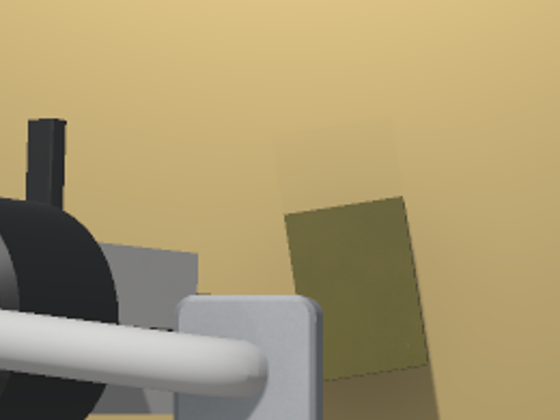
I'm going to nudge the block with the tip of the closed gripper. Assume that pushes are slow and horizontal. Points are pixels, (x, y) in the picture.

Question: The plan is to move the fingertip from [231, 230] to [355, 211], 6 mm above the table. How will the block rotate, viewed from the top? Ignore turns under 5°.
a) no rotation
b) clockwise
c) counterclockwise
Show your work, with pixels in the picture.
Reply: In the picture, it goes mostly right.
The center of mass is at [358, 291].
The push's line passes above the center of mass.
Pushing right, above the center of mass, turns it clockwise.
Answer: b
